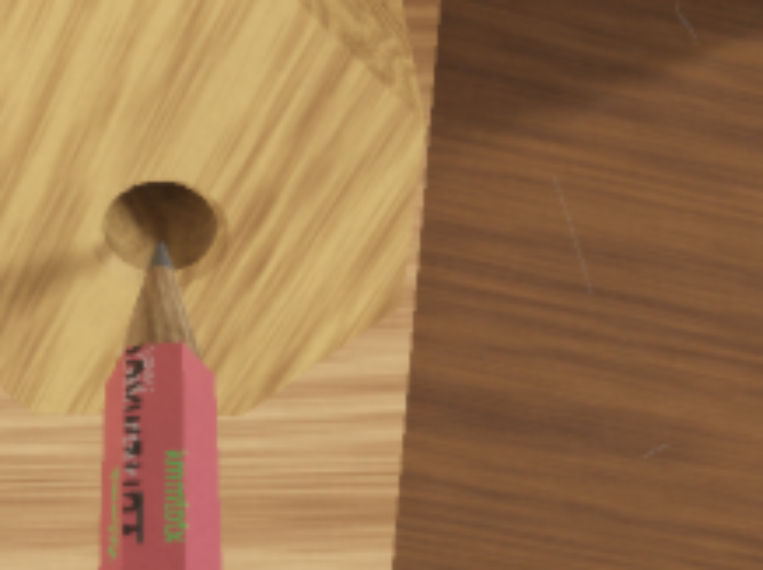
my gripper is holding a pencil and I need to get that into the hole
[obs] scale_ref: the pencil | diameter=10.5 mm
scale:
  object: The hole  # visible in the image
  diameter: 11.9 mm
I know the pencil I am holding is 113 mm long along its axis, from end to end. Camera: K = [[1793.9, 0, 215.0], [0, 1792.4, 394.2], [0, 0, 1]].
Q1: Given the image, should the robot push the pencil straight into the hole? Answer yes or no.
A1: Yes. It's lined up and straight, so guide it straight in.

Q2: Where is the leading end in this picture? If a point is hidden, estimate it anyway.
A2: [160, 246]

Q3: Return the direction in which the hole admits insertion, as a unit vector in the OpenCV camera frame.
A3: [-0.02, -0.68, 0.74]

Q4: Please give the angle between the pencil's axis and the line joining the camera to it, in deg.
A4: 38

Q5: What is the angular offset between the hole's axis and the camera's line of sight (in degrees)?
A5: 38

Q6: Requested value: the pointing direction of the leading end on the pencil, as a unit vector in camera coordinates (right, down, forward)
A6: [-0.02, -0.68, 0.74]

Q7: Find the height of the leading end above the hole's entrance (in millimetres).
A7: 2.0

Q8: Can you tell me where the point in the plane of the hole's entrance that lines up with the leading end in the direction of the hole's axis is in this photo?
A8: [160, 234]
